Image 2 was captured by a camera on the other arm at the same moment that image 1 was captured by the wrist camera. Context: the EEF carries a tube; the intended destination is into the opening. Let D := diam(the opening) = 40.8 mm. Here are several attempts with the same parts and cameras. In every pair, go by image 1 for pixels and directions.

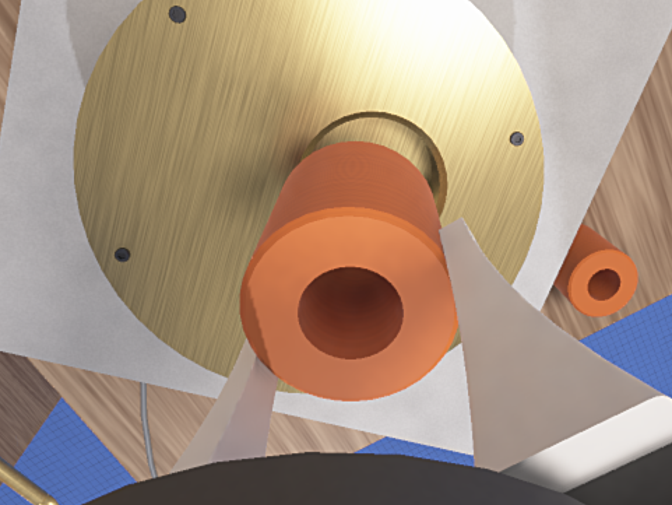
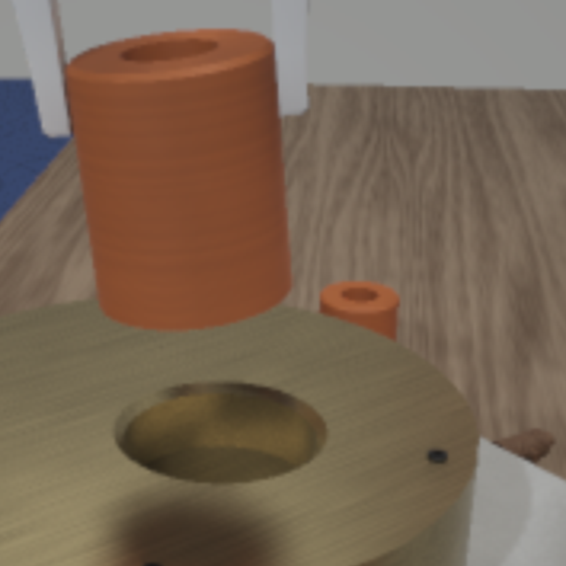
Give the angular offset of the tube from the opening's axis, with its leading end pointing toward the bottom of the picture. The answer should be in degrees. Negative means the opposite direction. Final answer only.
-3
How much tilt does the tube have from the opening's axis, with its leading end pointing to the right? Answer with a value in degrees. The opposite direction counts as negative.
5
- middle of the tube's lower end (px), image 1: x=357, y=219
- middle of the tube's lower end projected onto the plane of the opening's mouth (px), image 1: x=351, y=189

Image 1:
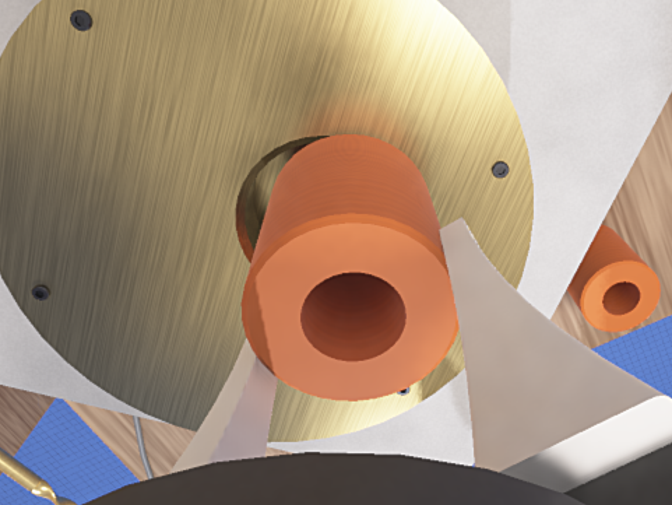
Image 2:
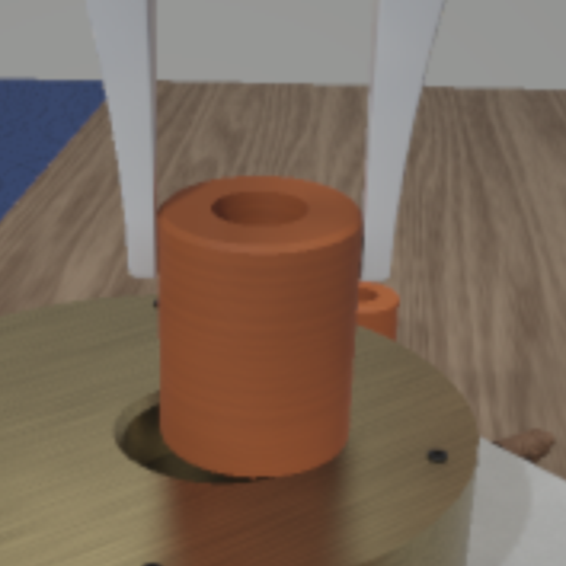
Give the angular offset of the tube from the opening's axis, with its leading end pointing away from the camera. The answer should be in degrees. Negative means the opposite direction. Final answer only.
-2
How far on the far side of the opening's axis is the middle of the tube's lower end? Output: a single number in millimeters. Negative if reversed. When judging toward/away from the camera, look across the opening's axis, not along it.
-4
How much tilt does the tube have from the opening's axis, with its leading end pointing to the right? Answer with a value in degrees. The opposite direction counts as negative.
-2
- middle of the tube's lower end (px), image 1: x=351, y=212
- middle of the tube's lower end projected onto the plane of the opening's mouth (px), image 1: x=351, y=211

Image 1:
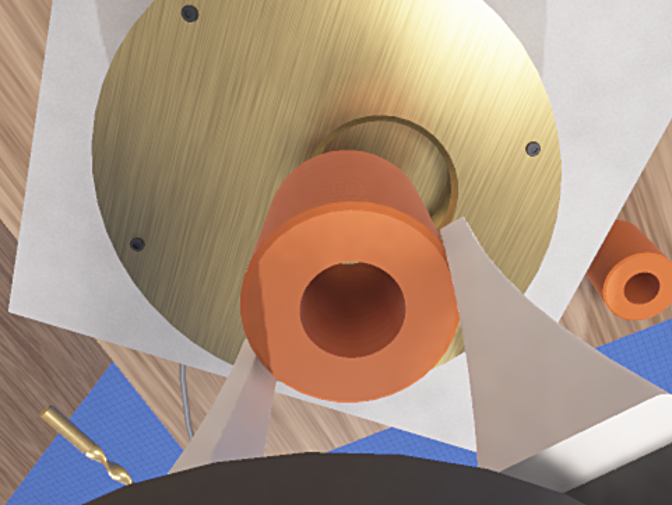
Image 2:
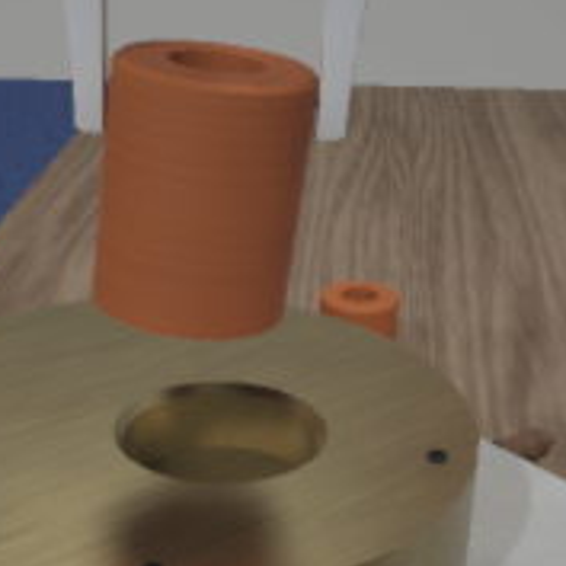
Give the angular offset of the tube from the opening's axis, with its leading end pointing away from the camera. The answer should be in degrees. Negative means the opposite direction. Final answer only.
4
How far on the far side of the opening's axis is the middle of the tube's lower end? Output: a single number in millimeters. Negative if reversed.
1
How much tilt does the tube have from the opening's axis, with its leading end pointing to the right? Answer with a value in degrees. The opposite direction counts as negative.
-5
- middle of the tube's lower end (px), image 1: x=348, y=228
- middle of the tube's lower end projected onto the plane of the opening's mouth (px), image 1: x=355, y=194

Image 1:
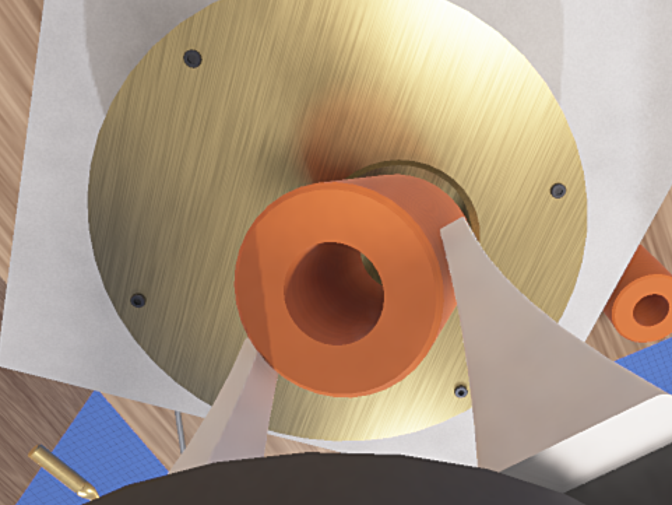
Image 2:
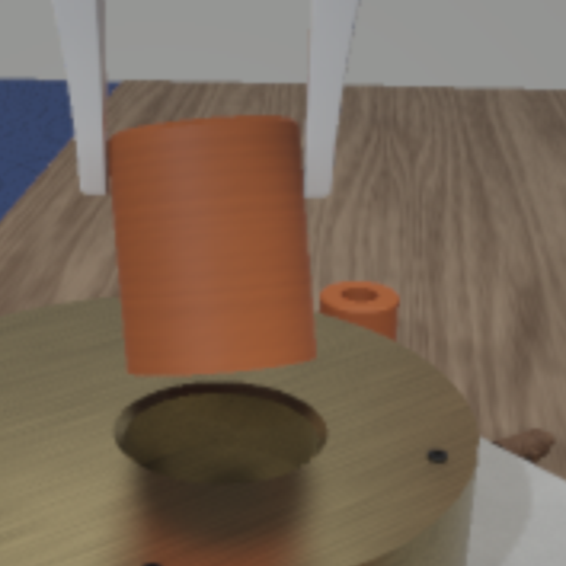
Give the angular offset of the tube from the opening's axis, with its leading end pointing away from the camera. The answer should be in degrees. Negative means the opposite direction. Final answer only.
16
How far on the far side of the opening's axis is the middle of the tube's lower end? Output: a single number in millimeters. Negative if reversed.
-2
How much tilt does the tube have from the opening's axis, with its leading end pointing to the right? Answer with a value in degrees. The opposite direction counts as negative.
14
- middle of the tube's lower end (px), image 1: x=396, y=252
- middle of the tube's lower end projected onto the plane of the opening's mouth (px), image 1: x=394, y=232

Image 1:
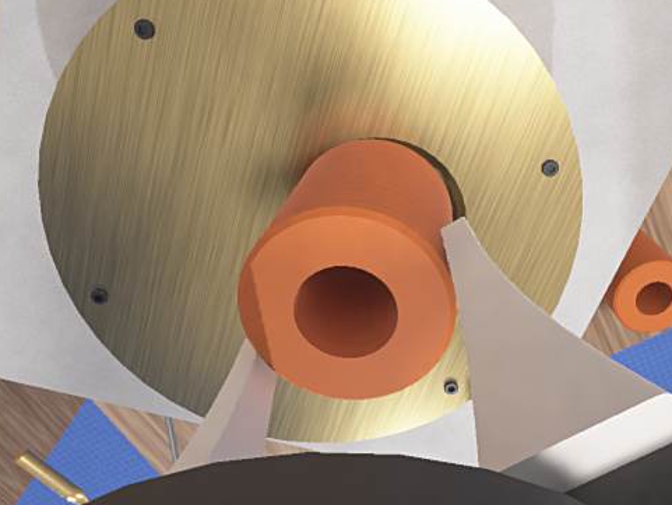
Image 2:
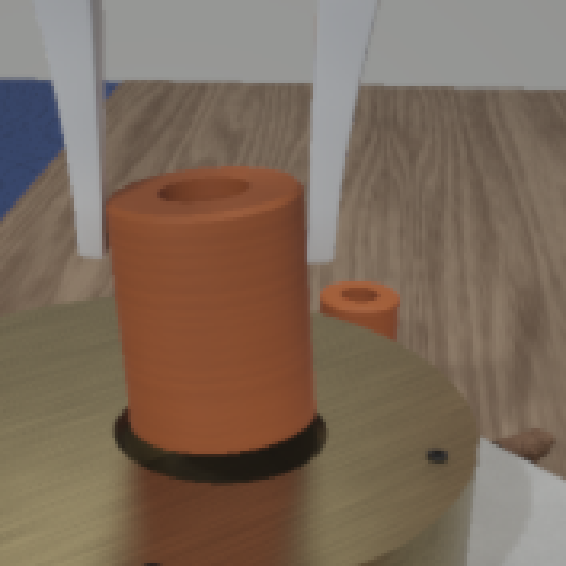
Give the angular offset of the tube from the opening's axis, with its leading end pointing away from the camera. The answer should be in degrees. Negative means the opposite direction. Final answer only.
0
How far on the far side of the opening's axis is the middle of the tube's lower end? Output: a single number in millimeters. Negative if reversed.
-3
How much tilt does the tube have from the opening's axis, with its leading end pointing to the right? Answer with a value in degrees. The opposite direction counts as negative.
6
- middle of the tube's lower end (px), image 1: x=373, y=217
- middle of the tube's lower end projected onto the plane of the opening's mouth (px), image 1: x=373, y=214
